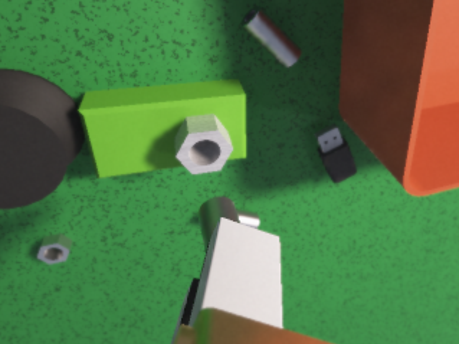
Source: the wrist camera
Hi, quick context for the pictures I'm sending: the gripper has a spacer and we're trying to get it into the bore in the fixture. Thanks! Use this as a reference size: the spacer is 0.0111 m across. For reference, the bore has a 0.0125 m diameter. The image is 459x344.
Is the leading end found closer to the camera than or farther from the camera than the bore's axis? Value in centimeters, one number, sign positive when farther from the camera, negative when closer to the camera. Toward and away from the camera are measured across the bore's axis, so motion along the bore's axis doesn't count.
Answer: -0.65

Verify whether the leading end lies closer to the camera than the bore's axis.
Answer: yes
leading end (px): (216, 211)
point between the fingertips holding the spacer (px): (229, 270)
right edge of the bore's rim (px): (220, 149)
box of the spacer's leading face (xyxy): [197, 196, 234, 225]
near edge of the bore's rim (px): (202, 140)
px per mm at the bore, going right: 2.6
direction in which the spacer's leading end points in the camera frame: [-0.32, -0.44, 0.84]
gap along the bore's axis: 3.97 cm
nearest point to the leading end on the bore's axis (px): (219, 227)
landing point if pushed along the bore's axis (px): (202, 139)
